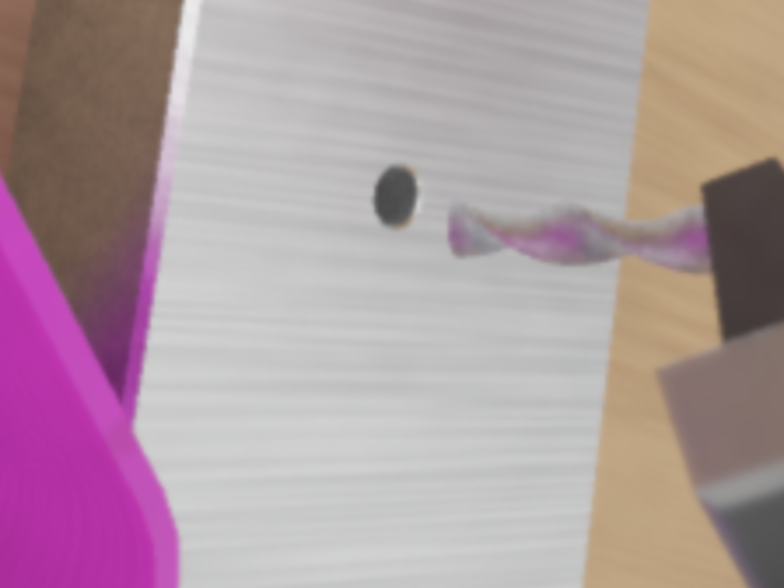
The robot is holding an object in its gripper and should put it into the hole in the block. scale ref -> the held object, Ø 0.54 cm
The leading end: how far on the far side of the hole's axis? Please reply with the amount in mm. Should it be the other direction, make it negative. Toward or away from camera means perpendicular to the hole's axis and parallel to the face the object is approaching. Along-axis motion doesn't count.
-19
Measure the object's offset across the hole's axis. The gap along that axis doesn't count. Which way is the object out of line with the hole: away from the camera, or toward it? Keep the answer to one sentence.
It is out of line toward the camera.
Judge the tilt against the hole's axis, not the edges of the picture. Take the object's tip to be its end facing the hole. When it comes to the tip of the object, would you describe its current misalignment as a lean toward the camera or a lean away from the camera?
Away
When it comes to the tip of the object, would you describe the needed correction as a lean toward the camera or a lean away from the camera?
Toward
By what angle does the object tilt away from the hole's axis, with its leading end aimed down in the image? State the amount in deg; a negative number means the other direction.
7
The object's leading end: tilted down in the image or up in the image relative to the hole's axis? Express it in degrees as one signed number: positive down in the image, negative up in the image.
7
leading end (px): [456, 228]
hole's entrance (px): [398, 196]
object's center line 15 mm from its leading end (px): [584, 234]
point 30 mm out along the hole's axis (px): [611, 240]
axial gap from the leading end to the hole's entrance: 28 mm
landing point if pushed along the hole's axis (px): [267, 186]
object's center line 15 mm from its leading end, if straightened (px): [587, 257]
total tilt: 7°
